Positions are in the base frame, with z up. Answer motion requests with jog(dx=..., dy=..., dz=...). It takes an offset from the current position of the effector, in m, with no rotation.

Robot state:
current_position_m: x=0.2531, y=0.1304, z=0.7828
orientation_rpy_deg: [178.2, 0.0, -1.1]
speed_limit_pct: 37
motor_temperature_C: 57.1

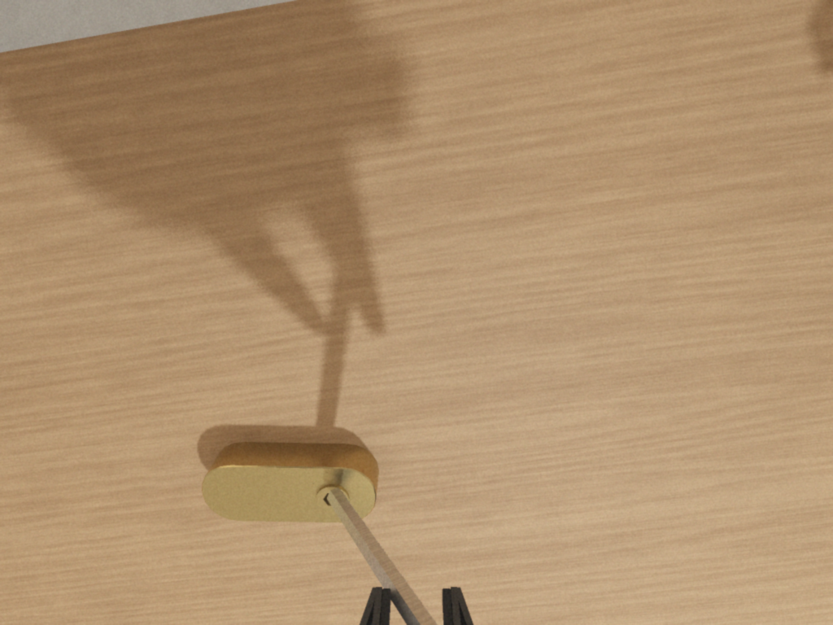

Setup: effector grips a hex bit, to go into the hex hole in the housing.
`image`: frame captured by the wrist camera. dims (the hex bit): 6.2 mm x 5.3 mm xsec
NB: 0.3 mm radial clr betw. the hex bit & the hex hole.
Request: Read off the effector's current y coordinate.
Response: 0.1304
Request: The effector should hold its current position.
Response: jog(dx=0.0000, dy=0.0000, dz=0.0000)
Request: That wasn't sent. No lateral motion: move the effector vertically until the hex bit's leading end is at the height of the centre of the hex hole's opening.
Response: jog(dx=0.0000, dy=0.0000, dz=-0.0028)
